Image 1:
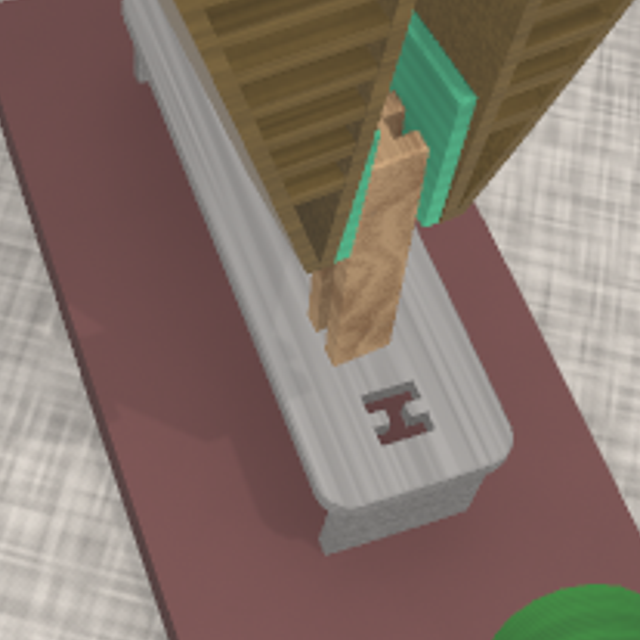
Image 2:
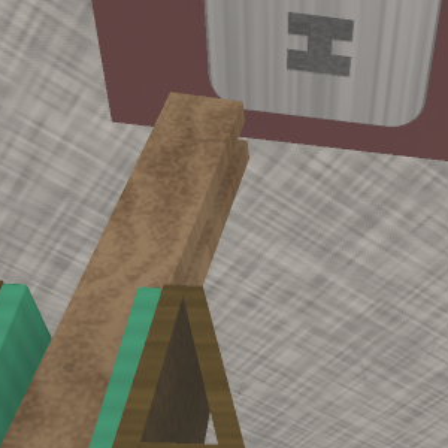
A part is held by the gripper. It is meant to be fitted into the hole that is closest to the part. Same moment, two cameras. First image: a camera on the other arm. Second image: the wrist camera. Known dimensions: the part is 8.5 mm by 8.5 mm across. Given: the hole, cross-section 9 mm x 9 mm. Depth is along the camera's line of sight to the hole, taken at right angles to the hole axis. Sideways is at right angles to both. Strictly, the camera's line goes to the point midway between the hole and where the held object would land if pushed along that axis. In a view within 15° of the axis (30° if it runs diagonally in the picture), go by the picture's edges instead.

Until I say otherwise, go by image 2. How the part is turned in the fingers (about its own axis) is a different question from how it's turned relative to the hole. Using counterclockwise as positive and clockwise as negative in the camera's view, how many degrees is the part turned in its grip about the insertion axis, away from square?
-3°
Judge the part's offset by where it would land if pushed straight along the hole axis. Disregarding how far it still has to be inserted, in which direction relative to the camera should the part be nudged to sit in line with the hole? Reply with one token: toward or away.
away
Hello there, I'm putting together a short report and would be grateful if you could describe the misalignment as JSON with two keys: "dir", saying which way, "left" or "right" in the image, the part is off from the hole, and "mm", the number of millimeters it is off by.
{"dir": "left", "mm": 11}
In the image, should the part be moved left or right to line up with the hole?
Right
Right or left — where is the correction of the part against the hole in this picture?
Right
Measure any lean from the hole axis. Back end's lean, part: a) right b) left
b
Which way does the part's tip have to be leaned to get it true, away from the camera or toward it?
Away
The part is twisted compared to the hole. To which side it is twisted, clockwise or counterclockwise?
Counterclockwise
